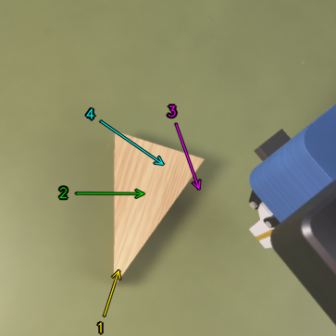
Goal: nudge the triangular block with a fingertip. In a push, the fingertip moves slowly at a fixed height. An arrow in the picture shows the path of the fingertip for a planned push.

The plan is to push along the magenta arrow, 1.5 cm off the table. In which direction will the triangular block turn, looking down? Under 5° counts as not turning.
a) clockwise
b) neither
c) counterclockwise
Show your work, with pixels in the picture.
The push goes from [176, 123] to [198, 188].
In the picture, it goes mostly down.
The center of mass is at [143, 193].
The push's line passes right of the center of mass.
Pushing down, right of the center of mass, turns it clockwise.
Answer: a
